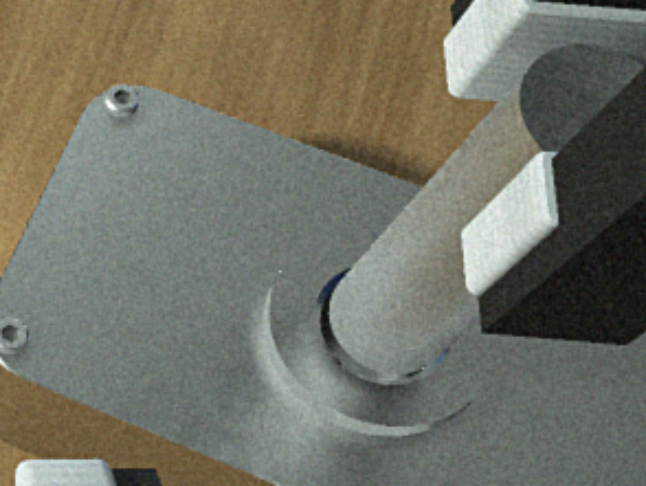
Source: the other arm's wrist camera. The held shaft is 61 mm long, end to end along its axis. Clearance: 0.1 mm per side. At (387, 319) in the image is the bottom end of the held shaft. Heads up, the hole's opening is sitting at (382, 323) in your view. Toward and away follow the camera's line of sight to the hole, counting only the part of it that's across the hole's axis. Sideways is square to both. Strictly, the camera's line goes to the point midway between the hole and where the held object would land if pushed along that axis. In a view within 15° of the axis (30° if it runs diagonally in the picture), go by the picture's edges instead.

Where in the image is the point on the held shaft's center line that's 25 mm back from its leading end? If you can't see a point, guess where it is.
(459, 247)

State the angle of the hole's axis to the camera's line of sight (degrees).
32.4

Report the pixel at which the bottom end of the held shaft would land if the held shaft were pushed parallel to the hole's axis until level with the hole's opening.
(381, 328)

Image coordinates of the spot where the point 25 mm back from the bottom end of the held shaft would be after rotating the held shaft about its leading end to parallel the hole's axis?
(446, 237)

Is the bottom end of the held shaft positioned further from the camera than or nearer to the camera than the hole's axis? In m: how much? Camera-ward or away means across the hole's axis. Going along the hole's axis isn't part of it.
0.0009 m nearer

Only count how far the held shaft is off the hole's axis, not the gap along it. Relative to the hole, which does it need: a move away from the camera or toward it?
away

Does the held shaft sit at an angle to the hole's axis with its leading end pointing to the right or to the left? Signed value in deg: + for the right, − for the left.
-5.0

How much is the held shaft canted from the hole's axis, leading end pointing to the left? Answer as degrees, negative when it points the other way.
5.0

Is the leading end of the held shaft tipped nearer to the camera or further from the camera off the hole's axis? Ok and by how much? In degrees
0.6° further

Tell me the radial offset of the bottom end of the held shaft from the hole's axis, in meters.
0.0010
